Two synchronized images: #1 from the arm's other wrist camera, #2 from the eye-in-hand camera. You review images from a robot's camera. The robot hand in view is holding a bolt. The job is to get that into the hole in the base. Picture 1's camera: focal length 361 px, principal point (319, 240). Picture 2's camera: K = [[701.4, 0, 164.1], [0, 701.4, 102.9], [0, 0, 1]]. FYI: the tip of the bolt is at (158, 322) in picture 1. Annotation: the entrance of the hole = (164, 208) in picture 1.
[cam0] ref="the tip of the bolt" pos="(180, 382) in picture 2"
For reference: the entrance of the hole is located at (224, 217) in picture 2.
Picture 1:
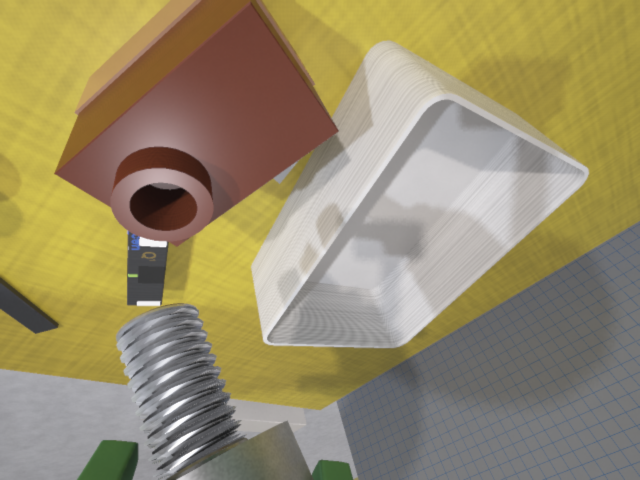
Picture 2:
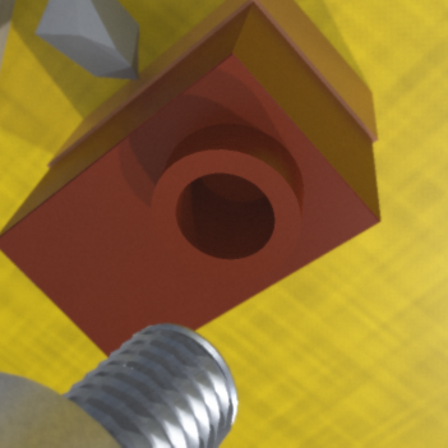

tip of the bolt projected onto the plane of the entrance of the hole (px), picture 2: (223, 221)
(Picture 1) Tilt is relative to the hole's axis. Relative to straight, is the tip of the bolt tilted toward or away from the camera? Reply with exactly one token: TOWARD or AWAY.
TOWARD
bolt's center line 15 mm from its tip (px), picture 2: (128, 437)
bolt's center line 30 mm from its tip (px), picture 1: (198, 444)
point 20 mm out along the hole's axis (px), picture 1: (162, 251)
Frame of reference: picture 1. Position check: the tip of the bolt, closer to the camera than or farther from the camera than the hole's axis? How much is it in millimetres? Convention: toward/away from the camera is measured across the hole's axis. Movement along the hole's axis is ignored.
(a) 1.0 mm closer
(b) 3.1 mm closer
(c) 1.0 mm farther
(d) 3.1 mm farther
a
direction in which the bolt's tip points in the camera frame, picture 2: [0.48, -0.14, 0.86]
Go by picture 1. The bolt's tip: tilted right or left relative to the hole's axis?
left
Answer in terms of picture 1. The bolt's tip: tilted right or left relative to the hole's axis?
left
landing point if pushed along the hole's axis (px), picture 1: (164, 205)
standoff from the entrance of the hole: 45.8 mm
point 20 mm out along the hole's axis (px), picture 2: (209, 274)
